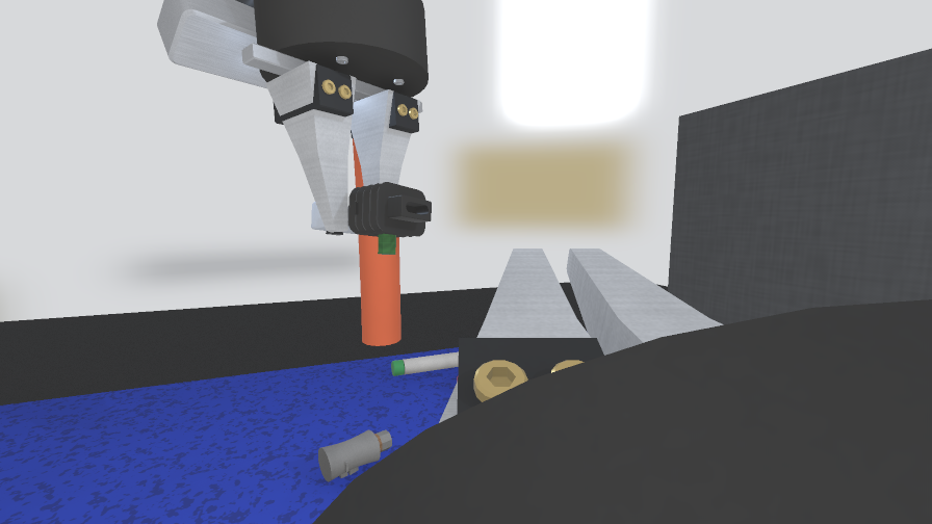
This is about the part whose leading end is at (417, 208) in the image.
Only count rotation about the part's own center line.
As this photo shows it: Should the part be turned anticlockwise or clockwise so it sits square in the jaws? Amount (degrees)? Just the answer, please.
8° anticlockwise

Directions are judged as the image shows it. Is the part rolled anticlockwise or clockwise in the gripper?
clockwise

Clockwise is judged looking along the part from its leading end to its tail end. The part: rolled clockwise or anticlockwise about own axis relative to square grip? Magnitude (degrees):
8° clockwise

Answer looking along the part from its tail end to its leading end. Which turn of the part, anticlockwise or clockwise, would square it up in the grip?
clockwise
